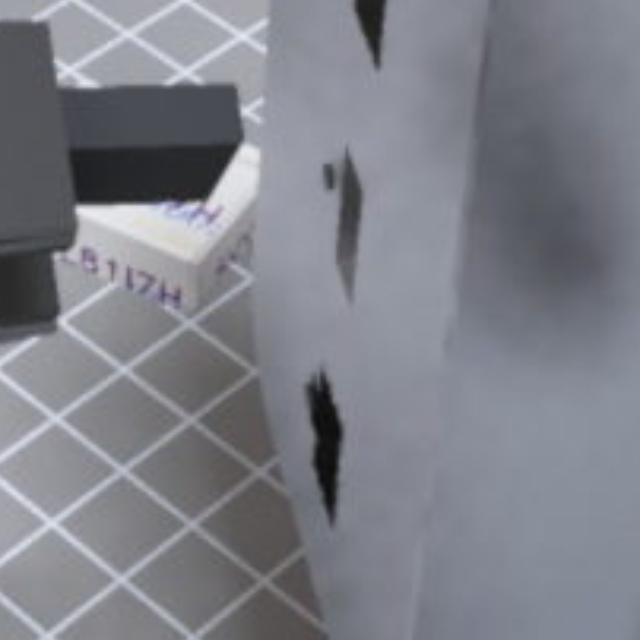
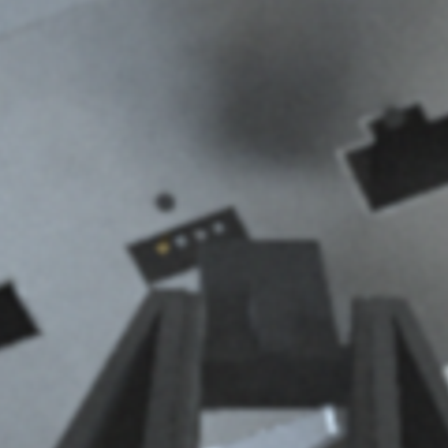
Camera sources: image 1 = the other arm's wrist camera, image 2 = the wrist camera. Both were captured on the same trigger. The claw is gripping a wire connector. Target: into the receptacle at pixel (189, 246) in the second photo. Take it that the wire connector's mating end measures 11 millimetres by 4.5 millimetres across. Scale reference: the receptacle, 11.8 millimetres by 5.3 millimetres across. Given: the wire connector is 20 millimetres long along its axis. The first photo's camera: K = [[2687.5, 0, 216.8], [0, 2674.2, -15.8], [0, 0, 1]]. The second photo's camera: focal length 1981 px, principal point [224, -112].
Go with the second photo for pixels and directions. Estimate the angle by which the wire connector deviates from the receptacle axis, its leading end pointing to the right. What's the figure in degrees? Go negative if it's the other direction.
-6
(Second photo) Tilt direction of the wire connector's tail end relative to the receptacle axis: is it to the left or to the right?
Right
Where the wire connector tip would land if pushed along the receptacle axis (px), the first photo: [352, 130]
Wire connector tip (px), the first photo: [223, 143]
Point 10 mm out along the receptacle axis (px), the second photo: [183, 305]
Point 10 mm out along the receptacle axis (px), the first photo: [212, 242]
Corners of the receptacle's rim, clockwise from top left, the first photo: [345, 142], [363, 192], [351, 310], [335, 259]
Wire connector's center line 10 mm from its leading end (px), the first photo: [83, 148]
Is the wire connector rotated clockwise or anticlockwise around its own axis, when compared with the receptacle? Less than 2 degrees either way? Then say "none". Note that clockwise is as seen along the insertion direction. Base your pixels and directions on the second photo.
Clockwise
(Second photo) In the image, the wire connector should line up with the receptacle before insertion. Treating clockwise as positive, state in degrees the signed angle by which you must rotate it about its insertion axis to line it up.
-26°
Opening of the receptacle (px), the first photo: [348, 226]
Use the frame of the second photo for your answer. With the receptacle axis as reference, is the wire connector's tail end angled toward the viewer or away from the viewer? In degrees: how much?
Toward, 2 degrees
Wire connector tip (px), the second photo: [258, 259]
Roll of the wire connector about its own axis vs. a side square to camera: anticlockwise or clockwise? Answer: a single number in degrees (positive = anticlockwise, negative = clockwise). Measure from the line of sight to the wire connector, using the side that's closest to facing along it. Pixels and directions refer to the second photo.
-9
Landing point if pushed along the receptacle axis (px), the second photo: [261, 206]
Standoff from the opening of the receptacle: 9.2 mm
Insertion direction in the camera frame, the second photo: [0.05, -0.38, 0.93]
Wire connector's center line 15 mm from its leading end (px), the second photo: [271, 352]
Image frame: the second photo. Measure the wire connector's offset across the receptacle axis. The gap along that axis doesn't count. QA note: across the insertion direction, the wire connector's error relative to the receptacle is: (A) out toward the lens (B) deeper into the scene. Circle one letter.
A
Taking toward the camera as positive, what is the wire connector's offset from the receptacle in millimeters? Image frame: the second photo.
5.2 mm
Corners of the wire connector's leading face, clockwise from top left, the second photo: [198, 238], [318, 236], [317, 279], [197, 281]
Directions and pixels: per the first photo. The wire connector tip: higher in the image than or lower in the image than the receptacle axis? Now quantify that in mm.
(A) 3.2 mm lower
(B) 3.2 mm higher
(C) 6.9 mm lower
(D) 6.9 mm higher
D
